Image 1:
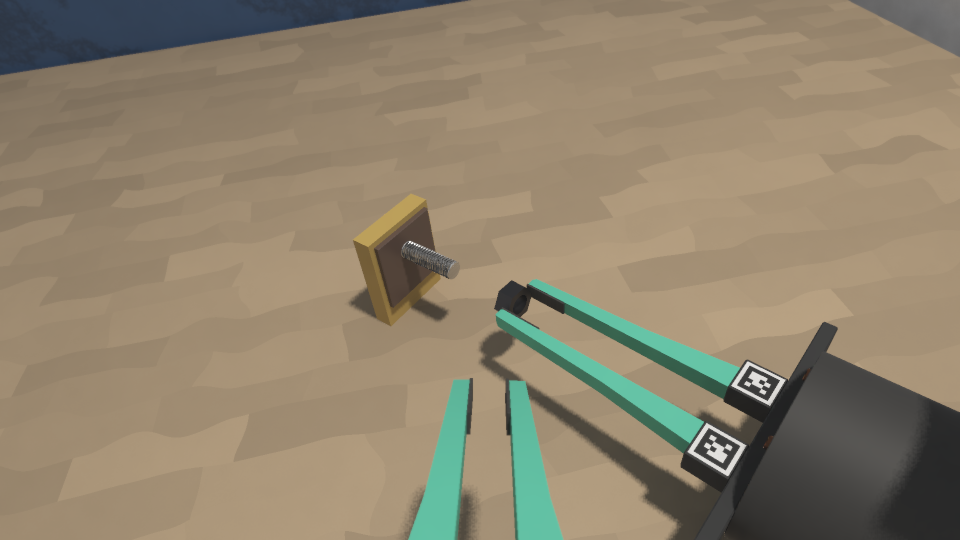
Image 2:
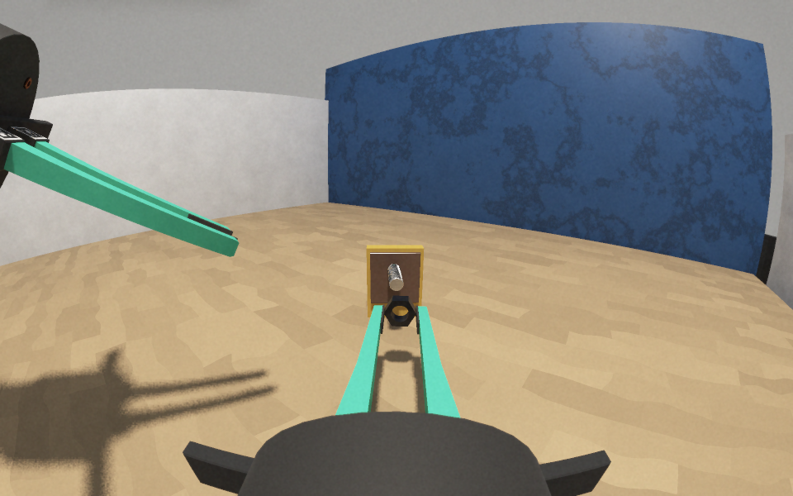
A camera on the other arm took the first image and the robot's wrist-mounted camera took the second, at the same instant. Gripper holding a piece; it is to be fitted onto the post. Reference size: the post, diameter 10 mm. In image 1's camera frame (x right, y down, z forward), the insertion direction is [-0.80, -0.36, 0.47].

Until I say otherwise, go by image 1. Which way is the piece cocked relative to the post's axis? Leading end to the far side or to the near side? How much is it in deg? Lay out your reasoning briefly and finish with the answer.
Leading end at (506, 297)
10 mm back along its center line: (522, 306)
If it were straight, that would be at (523, 305)
The difference has a component of 0.9 px to the near side
At about 0.84 px/mm, that's 0.9 / 0.84 = 1.1 mm
Its rear end leans asin(1.1 / 10) = 6° that way, so its leading end points to the far side
Final answer: 6 degrees to the far side
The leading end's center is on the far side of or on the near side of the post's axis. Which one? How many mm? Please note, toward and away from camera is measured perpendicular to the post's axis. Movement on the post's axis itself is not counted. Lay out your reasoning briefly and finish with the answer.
Image 1: leading end at (506, 297), post at (454, 270)
Image 2: leading end at (400, 308), post at (396, 284)
Let g be the gap along the axis, d the offset away from image 1's camera, and s the offset downward in image 1
s ≈ 1.3 mm
In image 1 it looks 28.0 mm out along the axis: 0.86 g + 0.51 d = 28.0
In image 2 it looks 14.1 mm out along the axis: 0.37 g + 0.82 d + 0.43 s = 14.1
Solving: g = 31.1 mm, d = 2.5 mm
Final answer: 2.5 mm to the far side
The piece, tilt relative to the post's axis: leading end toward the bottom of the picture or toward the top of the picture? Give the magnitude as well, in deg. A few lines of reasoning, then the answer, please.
Leading end at (506, 297)
10 mm back along its center line: (522, 306)
If it were straight, that would be at (523, 305)
The difference has a component of 1.2 px toward the bottom of the picture
At about 2.12 px/mm, that's 1.2 / 2.12 = 0.6 mm
Its rear end leans asin(0.6 / 10) = 3° that way, so its leading end points toward the top of the picture
Final answer: 3 degrees up
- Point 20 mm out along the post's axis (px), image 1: (486, 285)
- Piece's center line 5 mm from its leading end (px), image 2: (400, 311)
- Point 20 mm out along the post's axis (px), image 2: (398, 296)
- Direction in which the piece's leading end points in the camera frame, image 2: [0.04, -0.21, 0.98]
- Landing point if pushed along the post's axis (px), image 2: (397, 288)
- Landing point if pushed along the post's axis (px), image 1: (455, 274)
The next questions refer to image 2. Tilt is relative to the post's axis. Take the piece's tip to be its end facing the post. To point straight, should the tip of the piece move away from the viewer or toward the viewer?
toward
